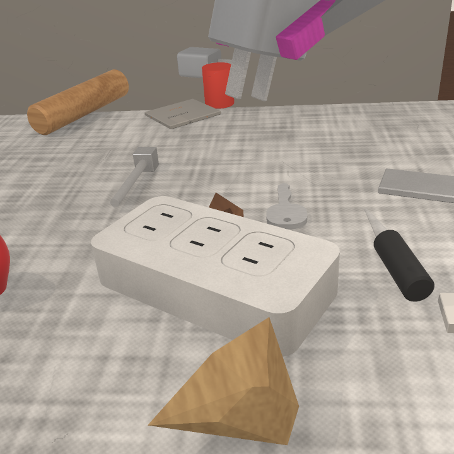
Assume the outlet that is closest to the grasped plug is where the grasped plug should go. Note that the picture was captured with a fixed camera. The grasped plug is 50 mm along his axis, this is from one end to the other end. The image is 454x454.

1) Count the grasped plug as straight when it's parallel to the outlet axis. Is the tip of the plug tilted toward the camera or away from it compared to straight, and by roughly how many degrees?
Toward the camera, 10°

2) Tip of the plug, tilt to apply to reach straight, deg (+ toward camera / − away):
-10°

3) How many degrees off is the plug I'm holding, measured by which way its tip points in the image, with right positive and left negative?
-15°

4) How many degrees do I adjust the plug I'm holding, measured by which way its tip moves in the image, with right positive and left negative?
15°

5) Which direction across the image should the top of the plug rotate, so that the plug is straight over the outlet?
Left

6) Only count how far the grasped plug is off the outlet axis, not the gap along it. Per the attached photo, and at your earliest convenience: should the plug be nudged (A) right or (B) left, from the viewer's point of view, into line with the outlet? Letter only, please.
A

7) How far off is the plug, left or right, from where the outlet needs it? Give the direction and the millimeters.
2 mm left

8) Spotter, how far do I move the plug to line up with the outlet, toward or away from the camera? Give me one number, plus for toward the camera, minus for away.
-3 mm

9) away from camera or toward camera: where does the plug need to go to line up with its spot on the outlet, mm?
away from camera, 3 mm

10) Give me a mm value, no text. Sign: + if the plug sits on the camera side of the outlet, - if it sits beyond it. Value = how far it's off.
3
